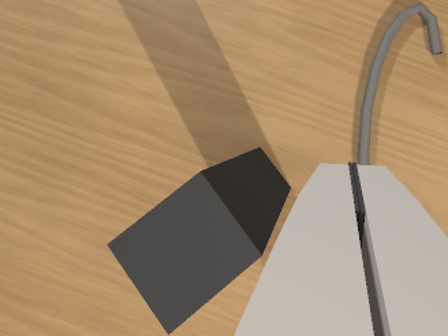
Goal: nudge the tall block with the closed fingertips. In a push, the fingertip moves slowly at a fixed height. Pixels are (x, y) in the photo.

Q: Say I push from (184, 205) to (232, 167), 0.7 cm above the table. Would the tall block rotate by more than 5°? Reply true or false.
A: true
